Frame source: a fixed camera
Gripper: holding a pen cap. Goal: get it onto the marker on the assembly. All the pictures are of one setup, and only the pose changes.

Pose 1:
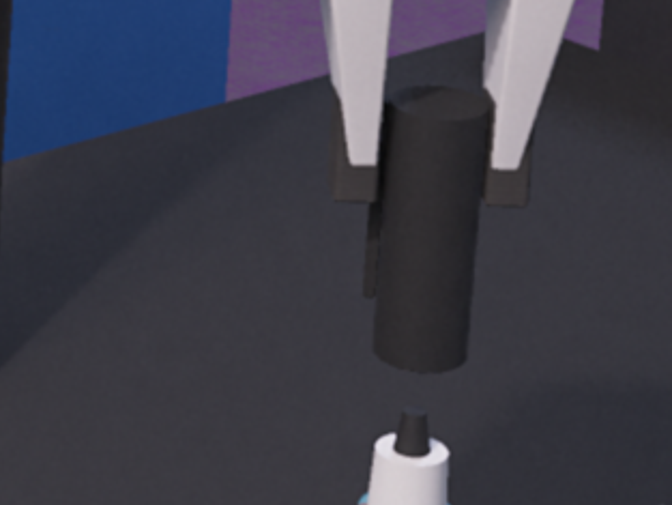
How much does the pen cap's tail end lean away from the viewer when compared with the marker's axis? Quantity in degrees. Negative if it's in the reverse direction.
0
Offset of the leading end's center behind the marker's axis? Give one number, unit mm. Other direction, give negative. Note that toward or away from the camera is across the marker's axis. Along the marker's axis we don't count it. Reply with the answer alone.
0.0
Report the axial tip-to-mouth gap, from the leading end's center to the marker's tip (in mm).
12.6 mm

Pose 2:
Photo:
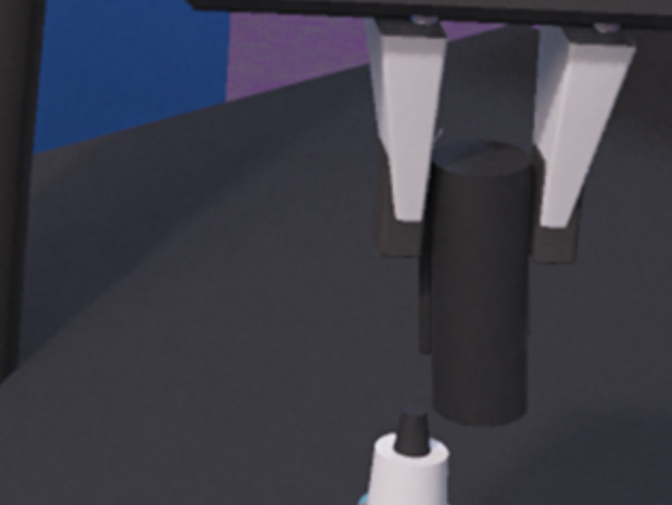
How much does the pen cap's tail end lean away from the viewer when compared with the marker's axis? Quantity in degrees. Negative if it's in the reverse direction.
-1
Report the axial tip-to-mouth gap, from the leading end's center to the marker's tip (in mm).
1.6 mm

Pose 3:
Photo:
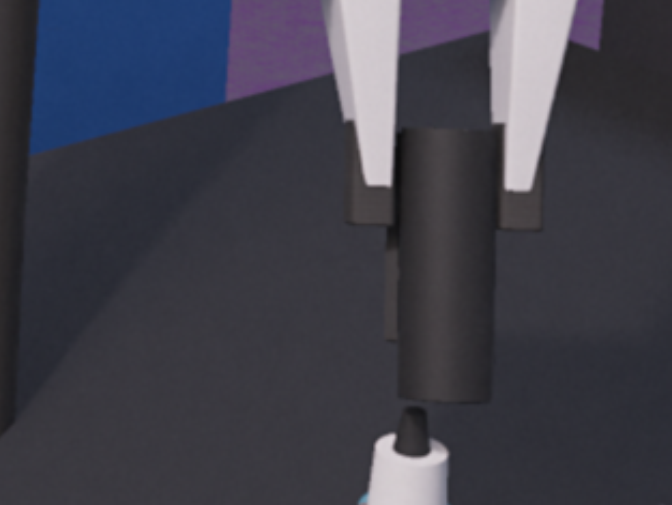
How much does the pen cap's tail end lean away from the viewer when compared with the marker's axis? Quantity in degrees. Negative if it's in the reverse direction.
20
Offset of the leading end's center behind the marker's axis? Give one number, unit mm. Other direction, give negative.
-5.4
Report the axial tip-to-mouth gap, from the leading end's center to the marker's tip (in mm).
5.8 mm

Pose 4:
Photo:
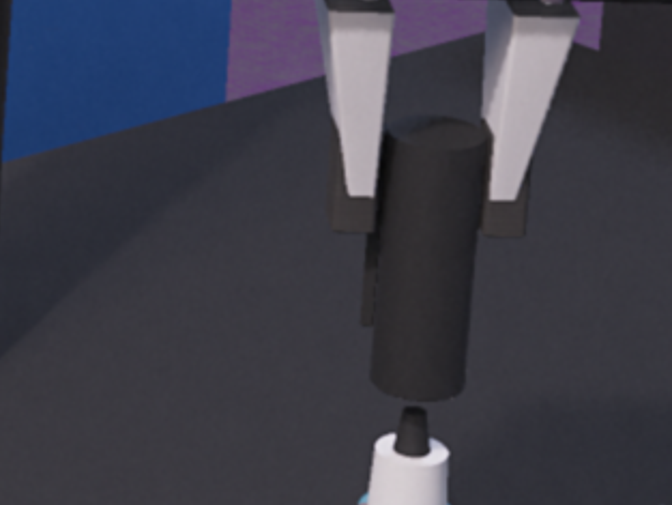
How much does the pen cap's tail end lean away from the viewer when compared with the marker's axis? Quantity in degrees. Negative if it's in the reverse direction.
0
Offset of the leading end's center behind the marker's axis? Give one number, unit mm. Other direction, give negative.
0.0
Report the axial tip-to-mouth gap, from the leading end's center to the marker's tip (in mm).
6.3 mm

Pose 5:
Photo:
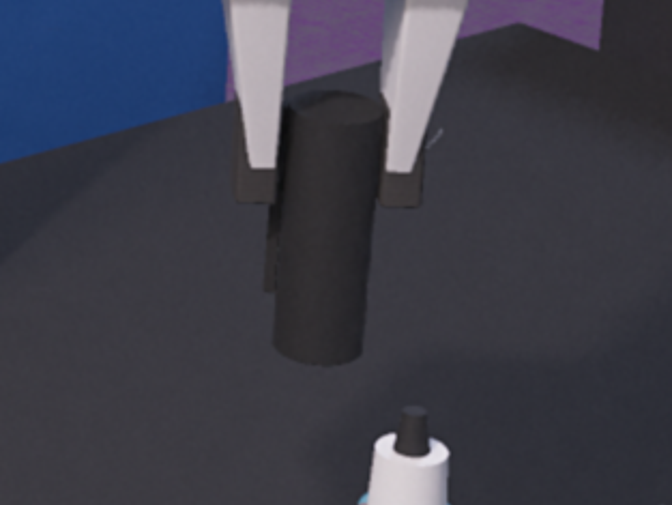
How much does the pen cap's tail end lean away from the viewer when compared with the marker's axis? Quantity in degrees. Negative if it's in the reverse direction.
-1
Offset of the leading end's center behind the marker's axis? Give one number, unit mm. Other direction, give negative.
21.2
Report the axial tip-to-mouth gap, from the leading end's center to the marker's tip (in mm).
2.1 mm

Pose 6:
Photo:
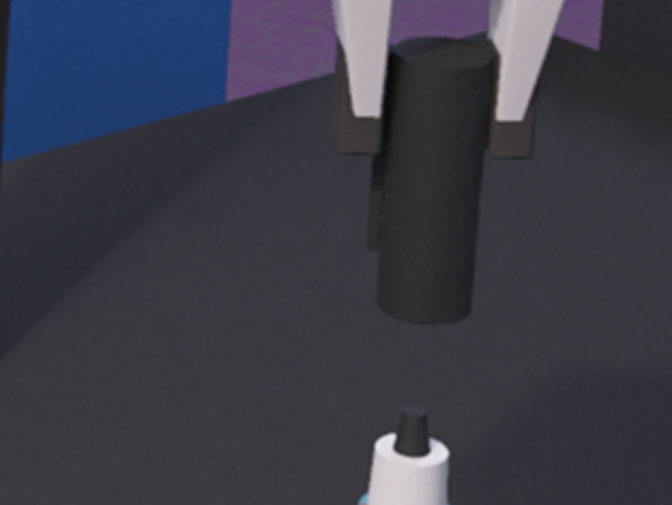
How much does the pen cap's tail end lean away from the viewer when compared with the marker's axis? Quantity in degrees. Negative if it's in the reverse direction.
0
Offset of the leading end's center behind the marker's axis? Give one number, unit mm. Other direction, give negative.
-0.3
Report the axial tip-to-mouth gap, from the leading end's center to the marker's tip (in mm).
22.8 mm
